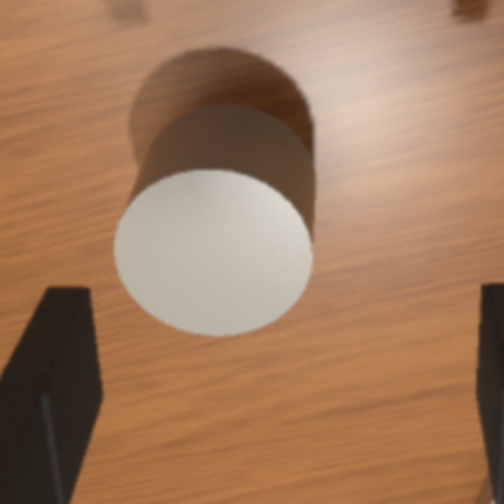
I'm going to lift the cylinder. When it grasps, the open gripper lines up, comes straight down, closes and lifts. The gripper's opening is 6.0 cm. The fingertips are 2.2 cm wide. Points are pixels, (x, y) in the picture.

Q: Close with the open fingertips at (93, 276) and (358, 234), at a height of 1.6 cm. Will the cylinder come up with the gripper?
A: Yes.
